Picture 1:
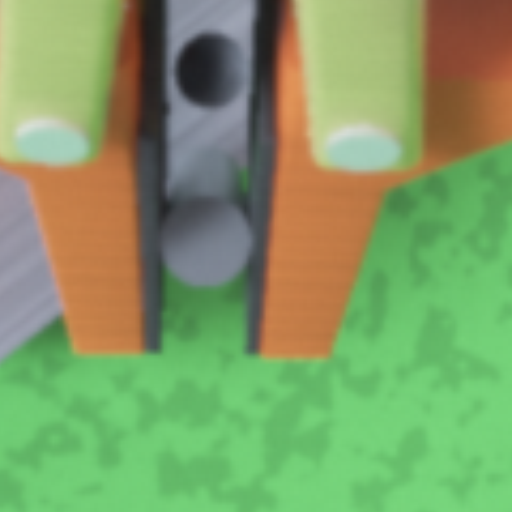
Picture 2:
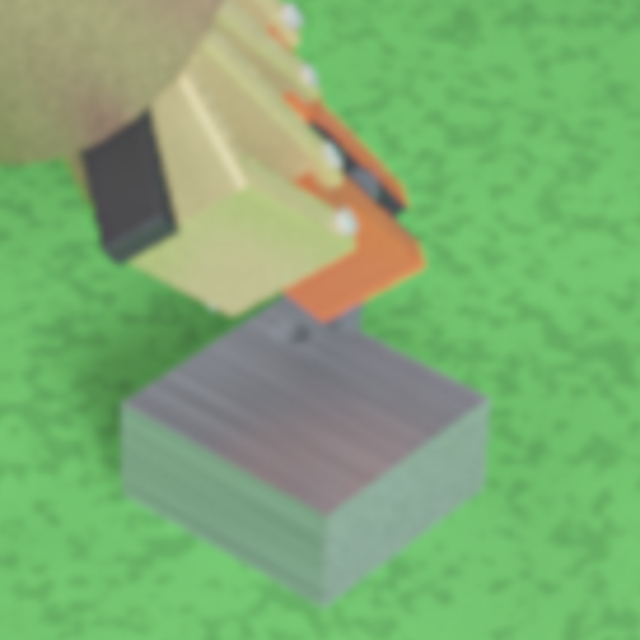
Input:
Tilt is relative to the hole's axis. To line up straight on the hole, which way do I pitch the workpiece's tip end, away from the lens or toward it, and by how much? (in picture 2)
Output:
Toward the lens, 15°
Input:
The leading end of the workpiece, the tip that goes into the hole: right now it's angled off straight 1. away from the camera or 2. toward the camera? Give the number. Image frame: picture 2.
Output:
1
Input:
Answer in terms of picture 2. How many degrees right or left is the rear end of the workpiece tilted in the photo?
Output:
3° right.
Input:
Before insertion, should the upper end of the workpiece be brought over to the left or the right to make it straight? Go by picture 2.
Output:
left
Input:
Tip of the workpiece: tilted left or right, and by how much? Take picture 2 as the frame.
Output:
Left by 3°
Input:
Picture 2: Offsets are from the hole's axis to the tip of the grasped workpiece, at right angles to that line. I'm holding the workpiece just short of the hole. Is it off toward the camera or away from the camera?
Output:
It's off away from the camera.
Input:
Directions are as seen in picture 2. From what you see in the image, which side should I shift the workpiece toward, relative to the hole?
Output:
The left
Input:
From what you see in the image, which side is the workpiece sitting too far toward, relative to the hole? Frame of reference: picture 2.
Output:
The right
